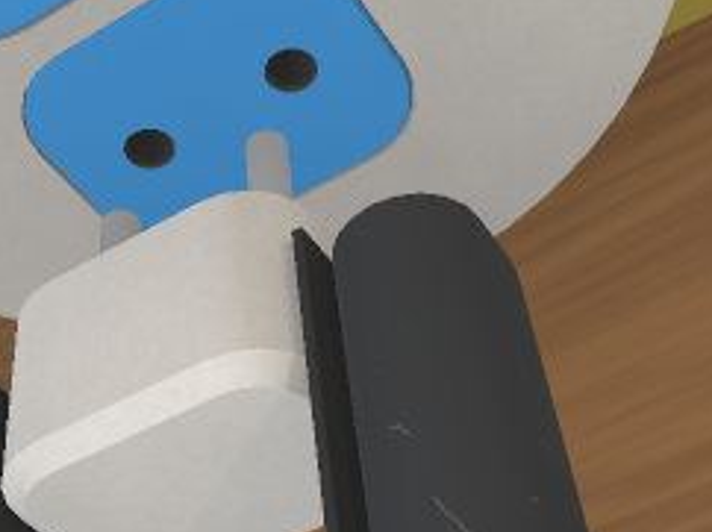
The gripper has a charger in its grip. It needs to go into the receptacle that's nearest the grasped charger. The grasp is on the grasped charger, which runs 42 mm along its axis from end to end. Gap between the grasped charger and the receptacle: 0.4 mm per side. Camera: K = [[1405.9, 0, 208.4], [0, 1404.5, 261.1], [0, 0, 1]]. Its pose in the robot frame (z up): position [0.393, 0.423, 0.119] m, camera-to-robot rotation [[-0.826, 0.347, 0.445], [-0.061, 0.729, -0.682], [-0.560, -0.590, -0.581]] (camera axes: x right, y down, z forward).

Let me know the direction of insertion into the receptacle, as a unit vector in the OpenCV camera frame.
[-0.03, -0.69, 0.72]
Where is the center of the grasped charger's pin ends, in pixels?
(191, 183)
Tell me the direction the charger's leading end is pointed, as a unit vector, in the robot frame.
[0.11, -0.99, 0.00]
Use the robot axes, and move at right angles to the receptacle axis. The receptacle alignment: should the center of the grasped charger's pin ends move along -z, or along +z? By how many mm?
0 mm
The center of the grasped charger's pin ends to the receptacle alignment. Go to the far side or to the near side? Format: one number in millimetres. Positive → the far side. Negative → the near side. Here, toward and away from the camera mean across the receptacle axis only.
-2
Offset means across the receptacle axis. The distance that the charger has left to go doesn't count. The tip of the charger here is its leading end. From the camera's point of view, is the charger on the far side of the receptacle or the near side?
The far side
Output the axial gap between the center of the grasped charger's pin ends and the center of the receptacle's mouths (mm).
10
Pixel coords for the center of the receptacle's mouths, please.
(218, 110)
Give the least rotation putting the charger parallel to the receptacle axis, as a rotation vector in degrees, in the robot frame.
[0, 0, 0]
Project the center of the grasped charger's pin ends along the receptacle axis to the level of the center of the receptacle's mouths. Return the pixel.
(190, 127)
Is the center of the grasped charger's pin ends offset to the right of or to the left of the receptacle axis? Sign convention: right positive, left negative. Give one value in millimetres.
-3
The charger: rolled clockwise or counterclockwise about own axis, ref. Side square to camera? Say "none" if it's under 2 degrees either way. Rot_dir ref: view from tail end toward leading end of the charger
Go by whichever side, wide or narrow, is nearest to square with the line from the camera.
counterclockwise
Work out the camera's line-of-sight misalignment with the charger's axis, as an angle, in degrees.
40
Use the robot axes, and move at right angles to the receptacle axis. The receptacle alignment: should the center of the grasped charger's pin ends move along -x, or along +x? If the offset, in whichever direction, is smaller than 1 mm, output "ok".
-x
